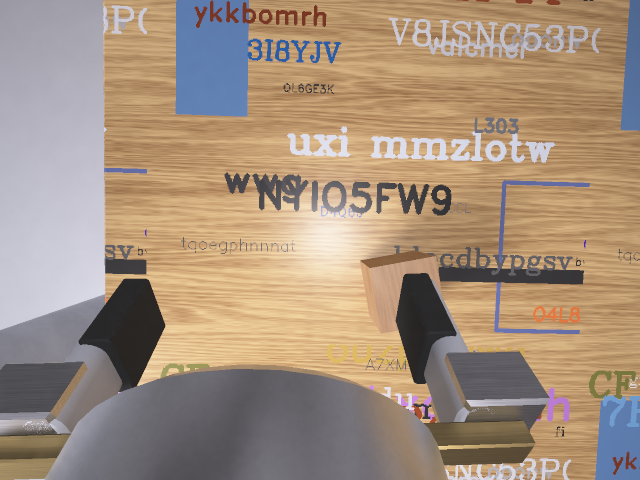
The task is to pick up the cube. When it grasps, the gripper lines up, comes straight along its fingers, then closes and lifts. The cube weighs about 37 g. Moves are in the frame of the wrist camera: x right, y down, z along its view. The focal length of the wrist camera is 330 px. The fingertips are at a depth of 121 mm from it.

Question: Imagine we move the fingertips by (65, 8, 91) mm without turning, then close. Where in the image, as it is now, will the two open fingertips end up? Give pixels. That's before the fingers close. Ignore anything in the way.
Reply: (329, 287) and (465, 285)

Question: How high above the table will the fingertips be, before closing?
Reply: 20 mm

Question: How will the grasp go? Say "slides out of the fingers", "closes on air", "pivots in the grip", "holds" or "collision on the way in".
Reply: holds
